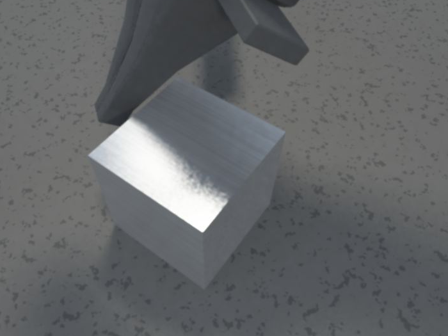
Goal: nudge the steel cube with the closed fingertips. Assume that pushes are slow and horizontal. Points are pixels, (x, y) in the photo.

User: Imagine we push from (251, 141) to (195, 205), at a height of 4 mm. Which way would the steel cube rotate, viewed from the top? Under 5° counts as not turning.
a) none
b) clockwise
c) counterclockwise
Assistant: a
